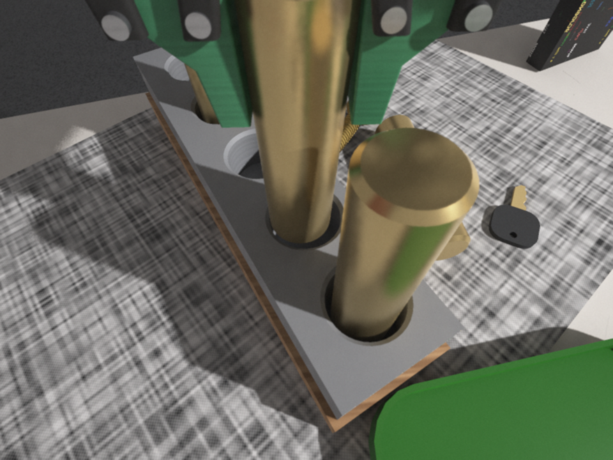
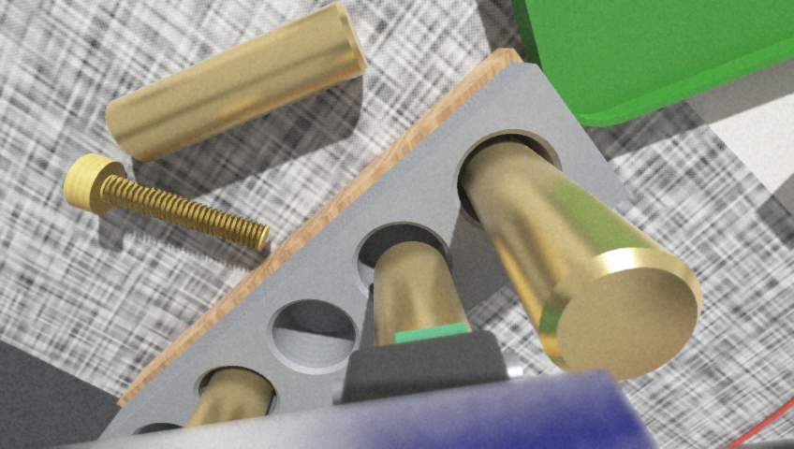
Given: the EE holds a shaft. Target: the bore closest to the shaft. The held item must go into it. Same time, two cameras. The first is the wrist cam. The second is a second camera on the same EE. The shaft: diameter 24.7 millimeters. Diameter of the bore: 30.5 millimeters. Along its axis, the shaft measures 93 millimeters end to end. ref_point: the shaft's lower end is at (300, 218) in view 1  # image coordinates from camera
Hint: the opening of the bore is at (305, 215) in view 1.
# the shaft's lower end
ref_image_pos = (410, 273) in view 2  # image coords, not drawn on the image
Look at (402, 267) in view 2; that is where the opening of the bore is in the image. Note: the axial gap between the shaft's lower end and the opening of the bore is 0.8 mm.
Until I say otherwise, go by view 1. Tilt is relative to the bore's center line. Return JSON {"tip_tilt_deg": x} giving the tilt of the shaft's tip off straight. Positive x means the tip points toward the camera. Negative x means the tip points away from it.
{"tip_tilt_deg": -3}
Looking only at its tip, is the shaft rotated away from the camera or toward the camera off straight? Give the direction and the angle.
Away from the camera, 3°
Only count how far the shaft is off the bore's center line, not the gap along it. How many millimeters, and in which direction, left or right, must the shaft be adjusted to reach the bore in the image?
2.2 mm, right
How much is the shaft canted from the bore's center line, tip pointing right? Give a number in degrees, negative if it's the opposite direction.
-2
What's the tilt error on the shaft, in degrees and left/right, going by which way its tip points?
2° left
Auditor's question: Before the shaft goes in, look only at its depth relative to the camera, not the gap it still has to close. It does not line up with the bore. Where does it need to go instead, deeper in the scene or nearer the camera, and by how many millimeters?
Deeper in the scene, 2.2 mm
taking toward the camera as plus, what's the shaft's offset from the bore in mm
+2.2 mm
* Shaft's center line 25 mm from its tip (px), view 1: (299, 183)
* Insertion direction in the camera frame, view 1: [0.02, 0.53, 0.85]
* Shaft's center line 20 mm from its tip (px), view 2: (416, 305)
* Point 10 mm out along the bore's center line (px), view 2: (402, 283)
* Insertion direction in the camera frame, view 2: [-0.01, -0.39, 0.92]
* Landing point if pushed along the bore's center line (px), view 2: (410, 271)
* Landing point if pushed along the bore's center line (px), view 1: (300, 220)
